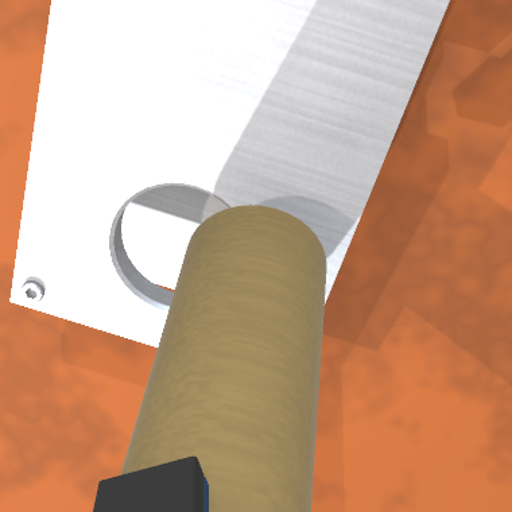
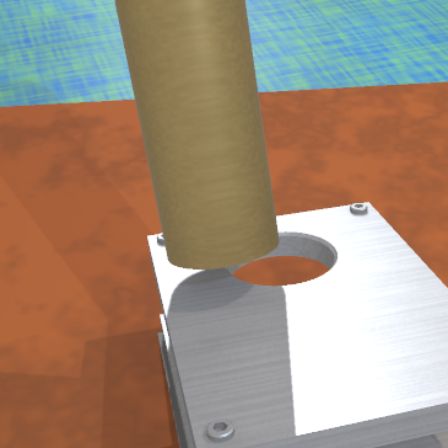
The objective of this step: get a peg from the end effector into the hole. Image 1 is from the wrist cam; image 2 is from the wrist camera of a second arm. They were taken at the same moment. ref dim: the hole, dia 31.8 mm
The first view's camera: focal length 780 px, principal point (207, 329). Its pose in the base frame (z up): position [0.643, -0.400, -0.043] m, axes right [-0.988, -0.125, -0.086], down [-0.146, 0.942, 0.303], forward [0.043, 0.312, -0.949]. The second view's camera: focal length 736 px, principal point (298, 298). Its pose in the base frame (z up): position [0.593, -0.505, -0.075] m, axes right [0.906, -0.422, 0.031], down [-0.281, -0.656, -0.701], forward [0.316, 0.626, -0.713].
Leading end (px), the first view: (255, 265)
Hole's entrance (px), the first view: (179, 251)
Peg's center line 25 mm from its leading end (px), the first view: (241, 342)
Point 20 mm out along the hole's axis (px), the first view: (161, 293)
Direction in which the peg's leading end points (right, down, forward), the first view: [0.15, -0.66, 0.74]
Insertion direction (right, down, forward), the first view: [0.16, -0.53, 0.83]
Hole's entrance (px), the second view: (280, 256)
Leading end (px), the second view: (223, 248)
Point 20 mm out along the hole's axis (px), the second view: (276, 193)
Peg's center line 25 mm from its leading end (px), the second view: (207, 157)
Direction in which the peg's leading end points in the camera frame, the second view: [0.12, 0.91, 0.39]
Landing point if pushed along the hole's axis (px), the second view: (226, 278)
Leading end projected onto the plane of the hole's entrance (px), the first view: (259, 246)
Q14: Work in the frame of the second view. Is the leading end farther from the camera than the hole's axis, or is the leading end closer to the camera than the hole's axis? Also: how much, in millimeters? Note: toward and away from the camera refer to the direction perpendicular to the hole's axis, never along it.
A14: 10.4 mm closer
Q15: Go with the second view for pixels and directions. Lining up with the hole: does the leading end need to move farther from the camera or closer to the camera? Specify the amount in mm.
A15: 10.4 mm farther
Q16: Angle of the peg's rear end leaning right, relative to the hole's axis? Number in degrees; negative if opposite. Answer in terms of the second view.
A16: -4
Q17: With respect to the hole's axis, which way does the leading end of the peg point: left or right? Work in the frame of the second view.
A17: Right
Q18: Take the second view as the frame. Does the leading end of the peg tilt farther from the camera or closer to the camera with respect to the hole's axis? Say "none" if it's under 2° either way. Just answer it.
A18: Closer
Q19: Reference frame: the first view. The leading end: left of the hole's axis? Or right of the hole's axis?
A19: Right
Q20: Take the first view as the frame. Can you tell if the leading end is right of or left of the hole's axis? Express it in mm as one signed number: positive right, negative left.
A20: 17.2
